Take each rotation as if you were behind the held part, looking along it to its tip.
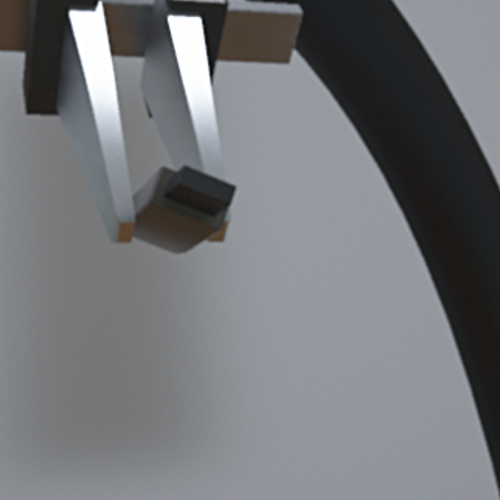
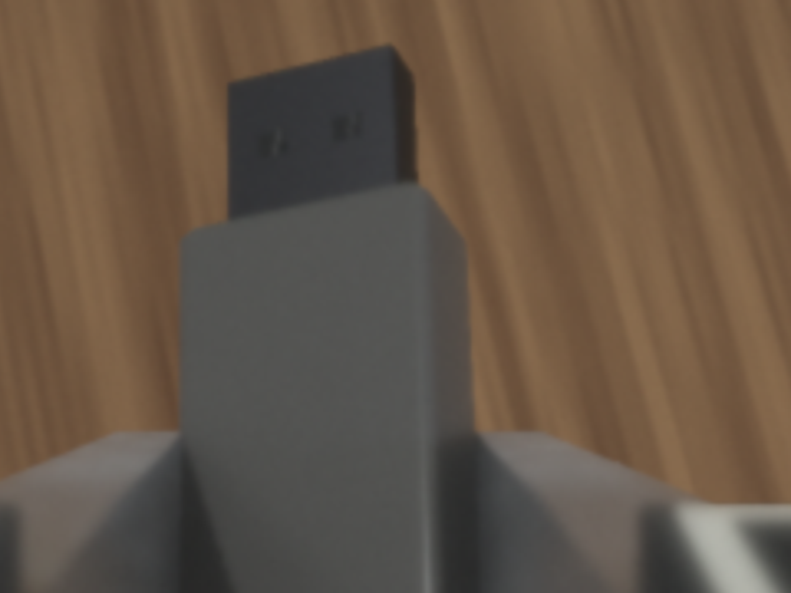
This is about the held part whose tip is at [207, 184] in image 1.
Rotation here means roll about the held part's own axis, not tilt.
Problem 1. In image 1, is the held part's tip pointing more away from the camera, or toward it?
Toward
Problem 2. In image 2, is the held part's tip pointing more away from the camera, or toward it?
Away
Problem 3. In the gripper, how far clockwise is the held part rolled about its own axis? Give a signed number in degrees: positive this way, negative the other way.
-22
